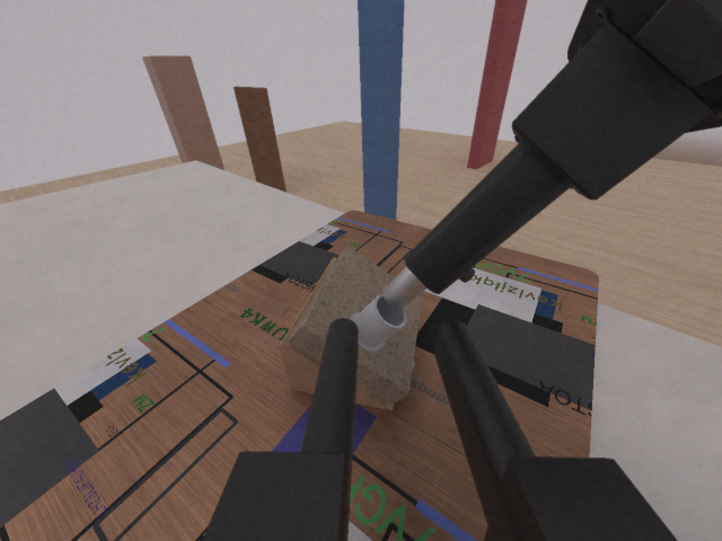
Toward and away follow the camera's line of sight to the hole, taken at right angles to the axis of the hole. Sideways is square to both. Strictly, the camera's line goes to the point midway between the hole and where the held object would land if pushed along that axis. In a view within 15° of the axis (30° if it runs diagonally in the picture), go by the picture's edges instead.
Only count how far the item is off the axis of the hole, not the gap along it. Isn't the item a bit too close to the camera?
No

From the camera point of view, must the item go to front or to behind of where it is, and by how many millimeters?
To front, 7 mm

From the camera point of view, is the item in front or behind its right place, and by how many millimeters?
Behind, 7 mm

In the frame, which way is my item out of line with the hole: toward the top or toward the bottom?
top

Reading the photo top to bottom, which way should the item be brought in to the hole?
Toward the bottom

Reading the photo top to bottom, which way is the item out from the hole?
Toward the top

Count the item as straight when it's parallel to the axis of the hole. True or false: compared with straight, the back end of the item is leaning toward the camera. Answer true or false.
false

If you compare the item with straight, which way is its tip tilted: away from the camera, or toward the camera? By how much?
Toward the camera, 6 degrees
